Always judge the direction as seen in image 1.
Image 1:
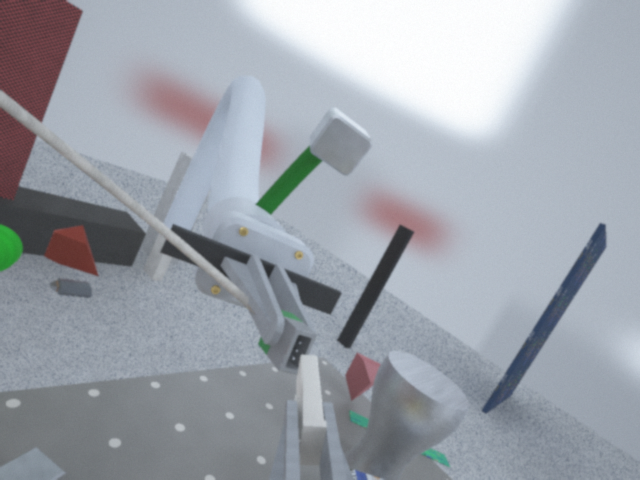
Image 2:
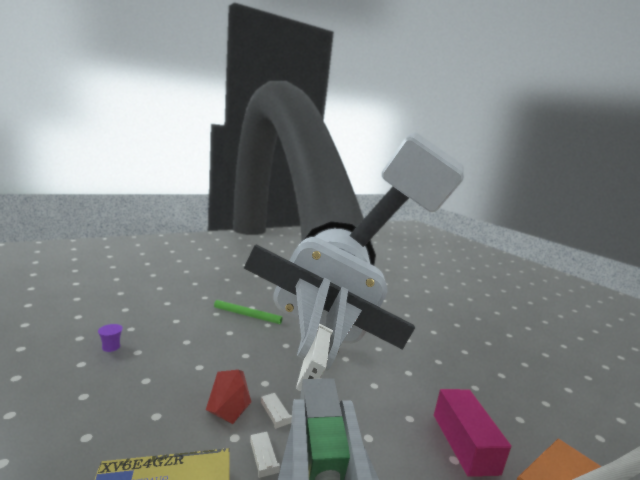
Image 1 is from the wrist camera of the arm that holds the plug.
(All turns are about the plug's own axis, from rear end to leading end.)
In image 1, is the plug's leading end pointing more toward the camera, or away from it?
Away
